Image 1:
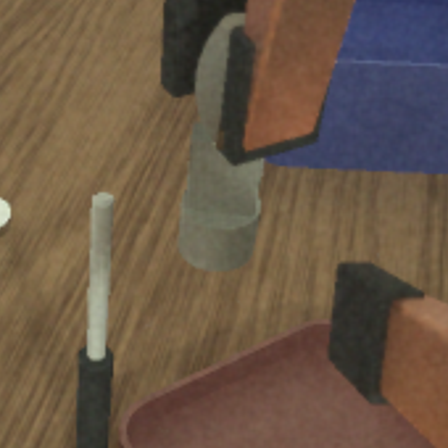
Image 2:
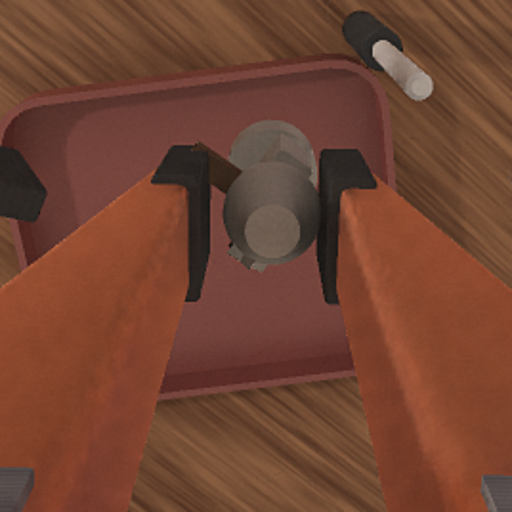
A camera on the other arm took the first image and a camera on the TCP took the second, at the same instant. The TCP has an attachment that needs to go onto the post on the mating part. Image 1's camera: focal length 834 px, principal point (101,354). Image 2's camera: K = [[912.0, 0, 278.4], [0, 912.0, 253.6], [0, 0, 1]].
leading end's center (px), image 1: (215,246)
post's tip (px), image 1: (103,196)
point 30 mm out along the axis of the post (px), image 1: (108,85)
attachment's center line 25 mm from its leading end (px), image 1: (227,156)
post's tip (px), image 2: (420,87)
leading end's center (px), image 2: (271,162)
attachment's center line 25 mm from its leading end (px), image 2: (271,189)
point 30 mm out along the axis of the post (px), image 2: (450,116)
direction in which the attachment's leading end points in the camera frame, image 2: [-0.01, -0.28, 0.96]
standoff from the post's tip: 2.4 mm
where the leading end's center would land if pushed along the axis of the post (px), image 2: (271,159)
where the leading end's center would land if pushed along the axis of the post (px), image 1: (214,254)
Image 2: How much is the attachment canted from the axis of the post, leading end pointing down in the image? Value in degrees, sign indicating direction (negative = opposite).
3
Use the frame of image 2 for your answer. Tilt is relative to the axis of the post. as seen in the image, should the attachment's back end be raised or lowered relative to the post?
it should be lowered.
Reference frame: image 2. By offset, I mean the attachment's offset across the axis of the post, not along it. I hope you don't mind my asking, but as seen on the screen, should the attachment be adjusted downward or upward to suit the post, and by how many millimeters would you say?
Upward, 14.6 mm
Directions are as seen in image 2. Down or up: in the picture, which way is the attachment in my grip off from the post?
down
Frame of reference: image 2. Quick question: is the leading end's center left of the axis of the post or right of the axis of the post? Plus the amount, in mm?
29.7 mm left
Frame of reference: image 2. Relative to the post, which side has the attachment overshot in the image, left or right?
Left
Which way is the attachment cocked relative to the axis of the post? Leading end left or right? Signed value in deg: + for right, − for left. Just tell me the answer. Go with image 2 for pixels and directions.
1
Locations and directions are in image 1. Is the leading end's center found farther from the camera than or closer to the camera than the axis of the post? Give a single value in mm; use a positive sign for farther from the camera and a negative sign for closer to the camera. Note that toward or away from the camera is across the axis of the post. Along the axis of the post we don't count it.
-17.9
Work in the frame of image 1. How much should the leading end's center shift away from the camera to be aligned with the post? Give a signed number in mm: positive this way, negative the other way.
17.9
